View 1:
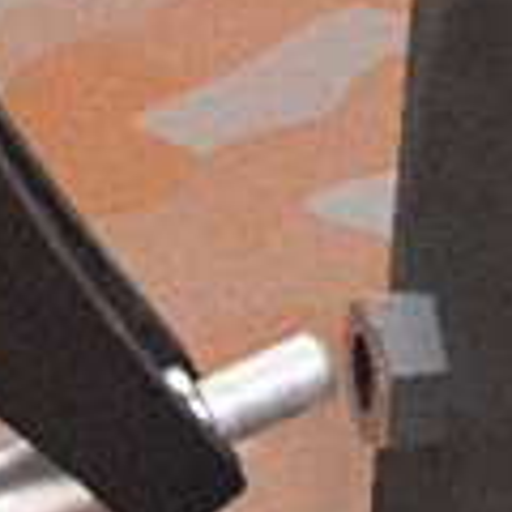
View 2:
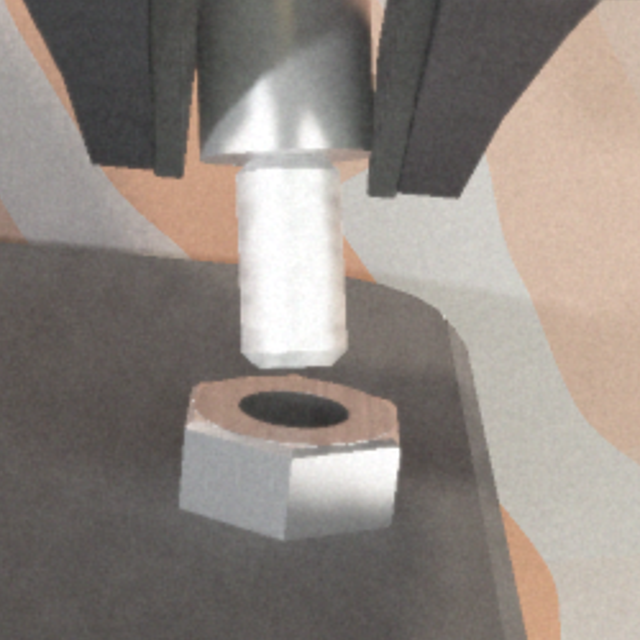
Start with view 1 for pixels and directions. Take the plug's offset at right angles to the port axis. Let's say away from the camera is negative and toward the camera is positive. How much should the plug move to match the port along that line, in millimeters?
-1.0 mm
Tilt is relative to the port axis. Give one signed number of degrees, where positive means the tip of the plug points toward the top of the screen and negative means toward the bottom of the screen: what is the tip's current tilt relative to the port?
18.9
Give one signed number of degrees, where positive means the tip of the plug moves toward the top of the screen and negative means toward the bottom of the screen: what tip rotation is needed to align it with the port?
-18.9
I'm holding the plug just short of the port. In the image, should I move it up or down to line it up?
down
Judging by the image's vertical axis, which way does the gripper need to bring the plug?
Down
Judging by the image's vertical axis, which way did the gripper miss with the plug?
Up
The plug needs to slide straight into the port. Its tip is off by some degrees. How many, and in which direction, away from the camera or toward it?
3.9 degrees, toward the camera.
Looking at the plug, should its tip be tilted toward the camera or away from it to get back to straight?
away
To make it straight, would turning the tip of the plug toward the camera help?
No
